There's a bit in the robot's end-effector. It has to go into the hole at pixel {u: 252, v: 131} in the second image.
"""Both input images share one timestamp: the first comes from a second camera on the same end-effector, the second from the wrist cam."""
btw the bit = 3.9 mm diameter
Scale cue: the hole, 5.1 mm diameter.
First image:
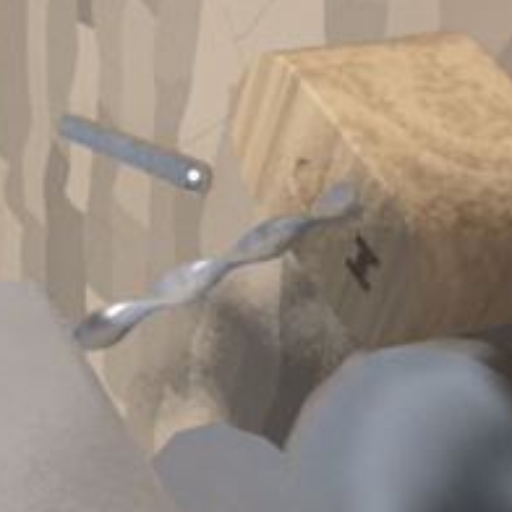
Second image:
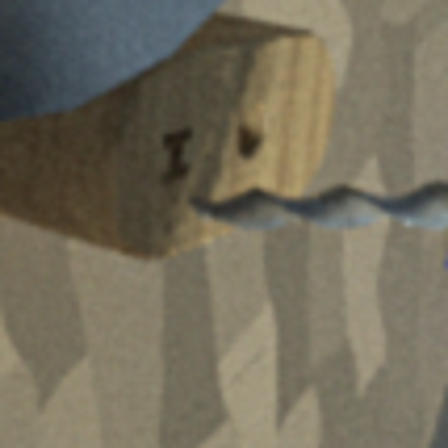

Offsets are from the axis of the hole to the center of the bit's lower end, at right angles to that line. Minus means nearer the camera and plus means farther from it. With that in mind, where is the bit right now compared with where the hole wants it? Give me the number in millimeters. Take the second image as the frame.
-6.7 mm
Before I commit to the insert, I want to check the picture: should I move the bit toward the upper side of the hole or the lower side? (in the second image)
Move it toward the upper side in the picture.
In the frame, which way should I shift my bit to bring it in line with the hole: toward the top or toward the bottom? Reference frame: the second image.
top
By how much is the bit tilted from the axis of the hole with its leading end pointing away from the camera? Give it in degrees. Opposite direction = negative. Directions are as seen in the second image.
13.3
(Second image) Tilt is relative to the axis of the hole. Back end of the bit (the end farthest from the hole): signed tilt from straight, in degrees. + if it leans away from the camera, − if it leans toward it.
-13.3°
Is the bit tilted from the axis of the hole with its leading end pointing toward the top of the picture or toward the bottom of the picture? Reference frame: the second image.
down
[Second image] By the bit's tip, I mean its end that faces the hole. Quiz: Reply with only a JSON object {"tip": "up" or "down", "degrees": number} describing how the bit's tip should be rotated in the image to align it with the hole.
{"tip": "up", "degrees": 12.7}
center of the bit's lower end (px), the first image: (352, 196)
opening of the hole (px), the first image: (302, 182)
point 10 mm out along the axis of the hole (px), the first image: (222, 194)
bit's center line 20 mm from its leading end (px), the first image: (188, 283)
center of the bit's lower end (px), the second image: (203, 209)
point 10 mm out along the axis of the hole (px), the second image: (342, 153)
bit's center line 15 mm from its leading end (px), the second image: (330, 206)
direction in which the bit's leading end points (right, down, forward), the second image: [-0.89, 0.01, 0.46]
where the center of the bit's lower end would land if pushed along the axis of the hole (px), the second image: (197, 207)
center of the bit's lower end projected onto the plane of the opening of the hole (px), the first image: (358, 195)
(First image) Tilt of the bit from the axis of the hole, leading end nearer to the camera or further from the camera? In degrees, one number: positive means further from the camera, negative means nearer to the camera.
-5.9
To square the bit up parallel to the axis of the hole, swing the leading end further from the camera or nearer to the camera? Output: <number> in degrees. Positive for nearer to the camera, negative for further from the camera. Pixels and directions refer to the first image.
-5.9
